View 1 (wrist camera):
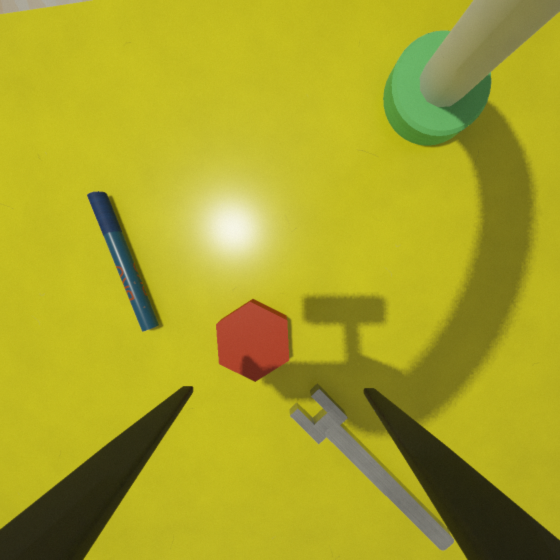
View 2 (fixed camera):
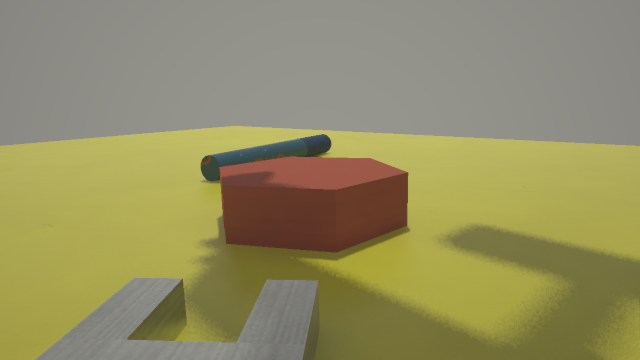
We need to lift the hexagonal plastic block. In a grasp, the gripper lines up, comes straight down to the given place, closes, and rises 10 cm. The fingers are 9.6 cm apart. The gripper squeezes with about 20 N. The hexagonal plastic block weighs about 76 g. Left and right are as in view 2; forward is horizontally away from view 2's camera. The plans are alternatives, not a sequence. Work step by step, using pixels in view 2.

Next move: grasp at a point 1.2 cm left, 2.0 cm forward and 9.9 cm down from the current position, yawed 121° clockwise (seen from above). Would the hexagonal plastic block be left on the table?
Open fingertips: (208, 196) and (437, 183)
Their height above the table: 1.2 cm
Way in: clear.
The fingers overlap it by 0.9 cm from their tips.
Width at the pads: 6.8 cm
Once gripped, the pads press on it head-on.
Weight: about 76 g
Center of mass: (308, 194), 0.3 cm horizontally from the middle of where it's gripped
The pads can hold that.
Answer: No

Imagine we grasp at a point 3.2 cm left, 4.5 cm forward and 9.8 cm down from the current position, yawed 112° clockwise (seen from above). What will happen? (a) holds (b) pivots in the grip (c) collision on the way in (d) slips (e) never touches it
Open fingertips: (176, 184) and (377, 168)
Their height above the table: 1.3 cm
Way in: clear.
The fingers overlap it by 0.8 cm from their tips.
They meet a corner or a slope.
That's too steep for friction to hold.
Answer: d

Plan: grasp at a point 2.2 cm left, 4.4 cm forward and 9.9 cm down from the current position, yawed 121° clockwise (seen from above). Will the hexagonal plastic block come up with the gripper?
Open fingertips: (201, 183) and (404, 172)
Their height above the table: 1.2 cm
Way in: clear.
The fingers overlap it by 0.8 cm from their tips.
They meet a corner or a slope.
That's too steep for friction to hold.
Answer: No.
